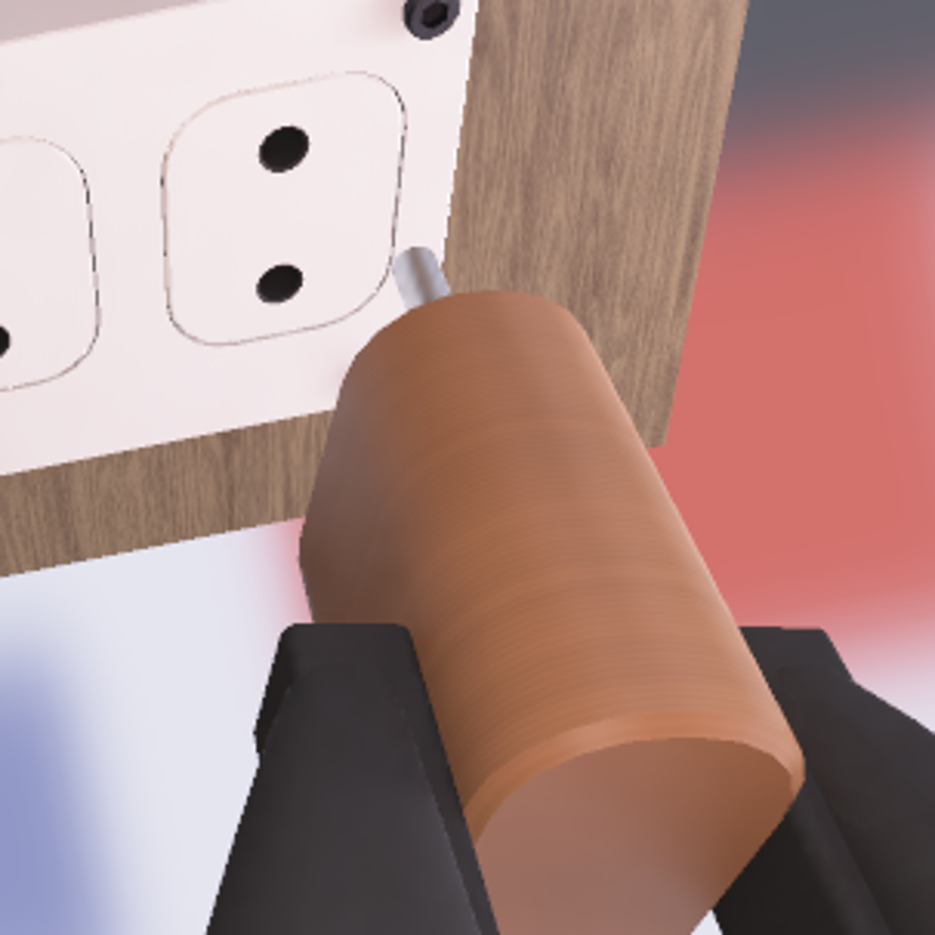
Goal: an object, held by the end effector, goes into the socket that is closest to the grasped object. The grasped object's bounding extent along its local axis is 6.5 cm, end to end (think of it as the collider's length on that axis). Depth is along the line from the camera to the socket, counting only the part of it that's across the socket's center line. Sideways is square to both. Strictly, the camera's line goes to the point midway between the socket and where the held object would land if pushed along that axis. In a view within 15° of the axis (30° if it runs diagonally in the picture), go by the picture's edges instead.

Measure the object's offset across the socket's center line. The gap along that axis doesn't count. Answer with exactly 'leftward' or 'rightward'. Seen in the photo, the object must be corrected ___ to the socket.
leftward
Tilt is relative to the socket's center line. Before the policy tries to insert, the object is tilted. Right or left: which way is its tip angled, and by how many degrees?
Right, 6 degrees
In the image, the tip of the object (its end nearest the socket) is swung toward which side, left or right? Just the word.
right
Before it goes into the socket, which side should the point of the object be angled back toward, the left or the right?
It should be angled back toward the left.
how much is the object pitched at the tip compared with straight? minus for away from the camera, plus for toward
-5°
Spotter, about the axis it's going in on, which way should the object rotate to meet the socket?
Counterclockwise
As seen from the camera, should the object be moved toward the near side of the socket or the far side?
far
